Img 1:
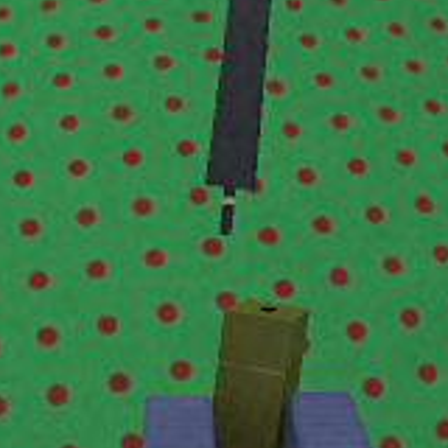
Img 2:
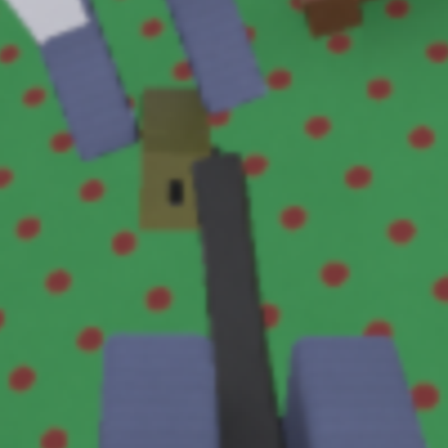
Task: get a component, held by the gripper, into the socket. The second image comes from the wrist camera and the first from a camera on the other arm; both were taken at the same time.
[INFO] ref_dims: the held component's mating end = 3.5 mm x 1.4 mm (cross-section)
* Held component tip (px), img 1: (225, 234)
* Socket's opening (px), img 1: (268, 309)
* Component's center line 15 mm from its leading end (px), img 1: (238, 112)
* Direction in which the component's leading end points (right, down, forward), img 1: [-0.11, 0.99, 0.07]
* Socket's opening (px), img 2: (175, 192)
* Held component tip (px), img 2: (217, 157)
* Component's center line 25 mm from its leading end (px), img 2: (229, 259)
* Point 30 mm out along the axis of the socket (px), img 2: (181, 313)
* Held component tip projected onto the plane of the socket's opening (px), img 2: (213, 124)
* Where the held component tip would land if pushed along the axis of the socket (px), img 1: (215, 314)
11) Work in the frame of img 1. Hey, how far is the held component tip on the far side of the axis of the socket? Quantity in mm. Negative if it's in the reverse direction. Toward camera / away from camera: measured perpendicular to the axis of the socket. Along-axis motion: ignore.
-8.5
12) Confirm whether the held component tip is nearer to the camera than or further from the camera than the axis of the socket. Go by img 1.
Nearer
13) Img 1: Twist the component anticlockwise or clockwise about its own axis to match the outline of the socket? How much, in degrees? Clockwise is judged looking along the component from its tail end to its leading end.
Can't tell exactly from this view: somewhere between 21 deg clockwise and 23 deg anticlockwise. I'd look again from closer, or from another side.
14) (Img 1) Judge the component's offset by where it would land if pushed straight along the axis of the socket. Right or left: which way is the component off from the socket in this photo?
It's off to the left.
